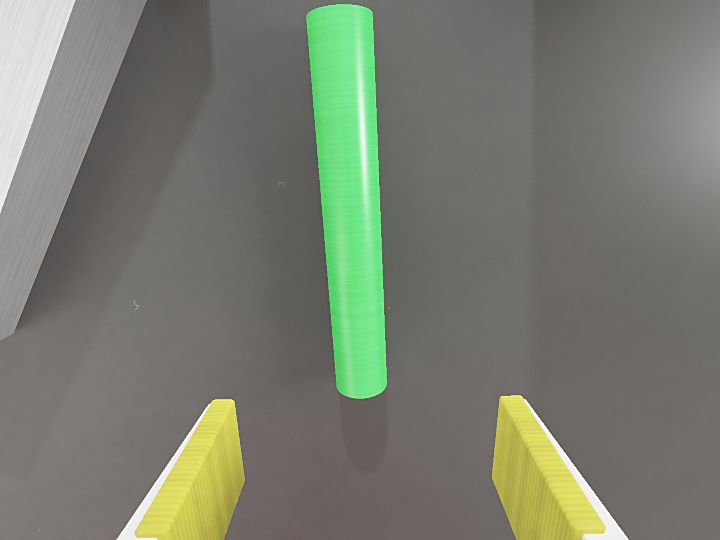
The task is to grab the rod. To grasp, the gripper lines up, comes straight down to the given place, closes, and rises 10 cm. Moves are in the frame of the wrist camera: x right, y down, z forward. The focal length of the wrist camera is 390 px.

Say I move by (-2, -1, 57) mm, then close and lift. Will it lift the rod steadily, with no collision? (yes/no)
yes

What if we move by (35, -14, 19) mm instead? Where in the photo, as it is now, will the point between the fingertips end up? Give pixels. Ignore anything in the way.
(477, 369)

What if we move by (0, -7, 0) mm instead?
(367, 413)

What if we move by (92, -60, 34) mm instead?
(624, 227)

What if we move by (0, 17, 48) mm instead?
(364, 430)

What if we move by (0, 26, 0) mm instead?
(367, 537)
